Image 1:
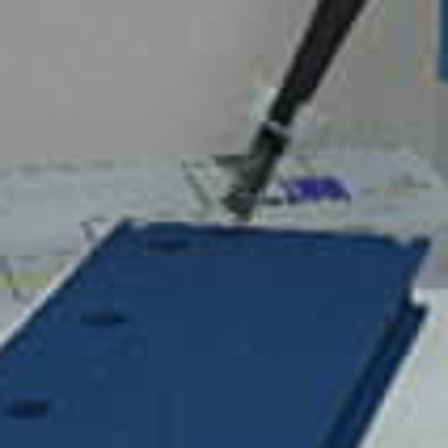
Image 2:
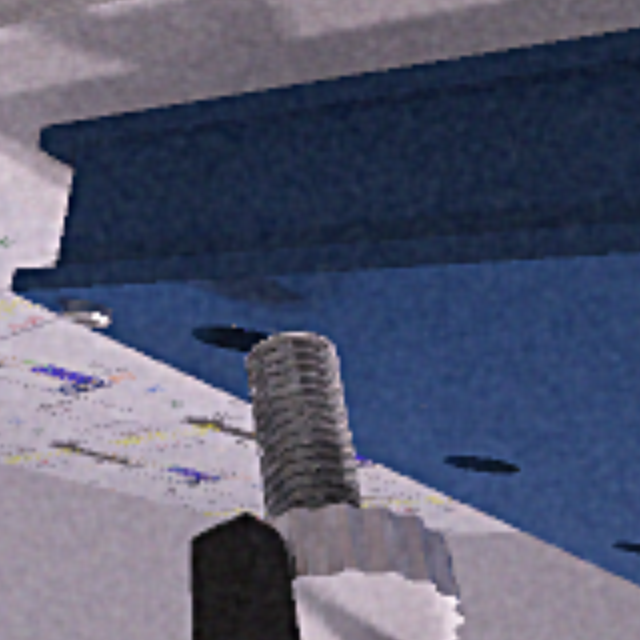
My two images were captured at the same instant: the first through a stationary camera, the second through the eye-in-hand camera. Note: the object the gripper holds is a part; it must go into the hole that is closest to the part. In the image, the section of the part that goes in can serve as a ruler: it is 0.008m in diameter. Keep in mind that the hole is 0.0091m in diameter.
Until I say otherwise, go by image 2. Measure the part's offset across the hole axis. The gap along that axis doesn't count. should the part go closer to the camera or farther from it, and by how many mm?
farther from the camera, 14.4 mm
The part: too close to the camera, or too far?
Too close
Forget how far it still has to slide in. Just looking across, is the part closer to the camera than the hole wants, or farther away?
closer
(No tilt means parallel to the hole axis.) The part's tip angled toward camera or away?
away
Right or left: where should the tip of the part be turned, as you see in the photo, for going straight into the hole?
right
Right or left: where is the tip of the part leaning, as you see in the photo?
left
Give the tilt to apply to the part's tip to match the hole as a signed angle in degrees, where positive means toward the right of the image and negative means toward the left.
+13°
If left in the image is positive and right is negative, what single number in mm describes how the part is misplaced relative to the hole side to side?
-5.0 mm
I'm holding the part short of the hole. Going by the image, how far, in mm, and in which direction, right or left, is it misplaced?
5.0 mm, right
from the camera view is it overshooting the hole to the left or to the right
to the right
